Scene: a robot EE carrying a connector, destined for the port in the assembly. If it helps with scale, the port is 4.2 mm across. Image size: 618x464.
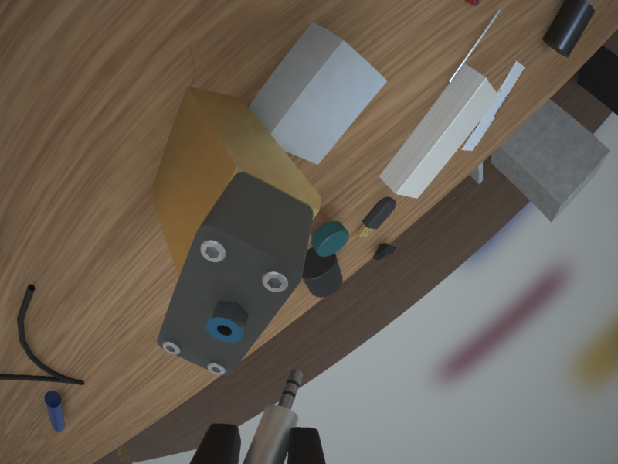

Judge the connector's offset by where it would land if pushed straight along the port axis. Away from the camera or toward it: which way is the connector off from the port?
away
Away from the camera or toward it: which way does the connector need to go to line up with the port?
toward
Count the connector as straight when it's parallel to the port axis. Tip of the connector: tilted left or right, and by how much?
Right by 9°
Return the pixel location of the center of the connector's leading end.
(297, 371)
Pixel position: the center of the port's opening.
(224, 330)
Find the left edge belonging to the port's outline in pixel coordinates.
(216, 328)
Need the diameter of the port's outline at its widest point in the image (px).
16 px
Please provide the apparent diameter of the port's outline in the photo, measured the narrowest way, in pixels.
9 px
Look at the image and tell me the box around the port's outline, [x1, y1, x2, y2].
[216, 324, 232, 335]
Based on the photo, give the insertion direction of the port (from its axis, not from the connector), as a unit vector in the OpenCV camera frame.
[0.10, -0.55, 0.83]
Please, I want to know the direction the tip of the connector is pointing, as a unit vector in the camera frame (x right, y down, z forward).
[0.25, -0.50, 0.83]
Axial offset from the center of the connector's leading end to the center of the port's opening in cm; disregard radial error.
0.3 cm
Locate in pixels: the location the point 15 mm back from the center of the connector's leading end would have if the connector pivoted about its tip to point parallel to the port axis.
(289, 420)
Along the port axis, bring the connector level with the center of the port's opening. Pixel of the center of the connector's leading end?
(298, 362)
